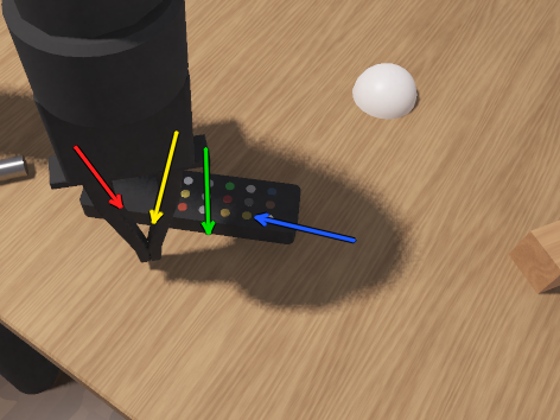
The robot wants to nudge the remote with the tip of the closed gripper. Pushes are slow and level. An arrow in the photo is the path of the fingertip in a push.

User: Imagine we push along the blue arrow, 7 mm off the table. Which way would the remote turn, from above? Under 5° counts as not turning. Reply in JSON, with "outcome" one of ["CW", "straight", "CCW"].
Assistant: {"outcome": "straight"}
